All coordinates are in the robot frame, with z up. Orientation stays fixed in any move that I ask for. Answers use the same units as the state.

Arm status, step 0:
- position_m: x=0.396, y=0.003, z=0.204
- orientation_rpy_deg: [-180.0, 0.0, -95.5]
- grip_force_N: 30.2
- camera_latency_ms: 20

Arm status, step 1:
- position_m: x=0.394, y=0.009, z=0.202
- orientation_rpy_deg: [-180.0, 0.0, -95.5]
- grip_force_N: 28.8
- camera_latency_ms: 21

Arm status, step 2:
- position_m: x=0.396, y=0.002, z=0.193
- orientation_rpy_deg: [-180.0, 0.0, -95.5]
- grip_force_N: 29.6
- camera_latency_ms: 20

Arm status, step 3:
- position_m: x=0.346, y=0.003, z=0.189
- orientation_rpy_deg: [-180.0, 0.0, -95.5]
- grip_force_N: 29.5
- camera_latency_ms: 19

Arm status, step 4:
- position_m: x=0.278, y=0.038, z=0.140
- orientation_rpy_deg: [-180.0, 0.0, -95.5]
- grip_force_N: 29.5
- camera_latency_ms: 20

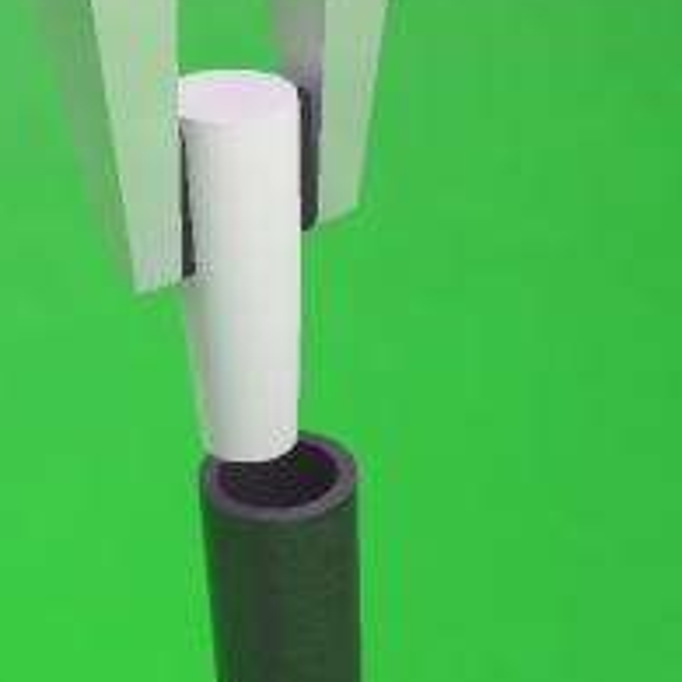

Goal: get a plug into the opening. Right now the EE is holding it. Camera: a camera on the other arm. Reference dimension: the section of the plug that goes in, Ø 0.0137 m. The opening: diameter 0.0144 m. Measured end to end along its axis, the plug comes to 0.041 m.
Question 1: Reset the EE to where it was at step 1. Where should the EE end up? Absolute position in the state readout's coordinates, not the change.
x=0.394, y=0.009, z=0.202
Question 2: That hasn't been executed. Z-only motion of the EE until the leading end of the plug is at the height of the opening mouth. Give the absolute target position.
x=0.278, y=0.038, z=0.136
